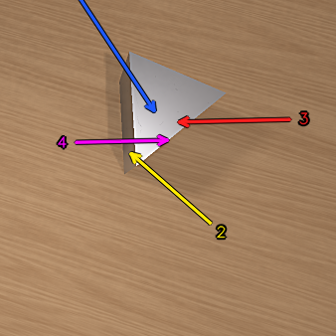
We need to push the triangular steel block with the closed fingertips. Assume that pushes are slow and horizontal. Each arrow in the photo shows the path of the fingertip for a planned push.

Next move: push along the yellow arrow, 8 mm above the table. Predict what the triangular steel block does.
It slides, and turns clockwise by about 40° (seen from above).
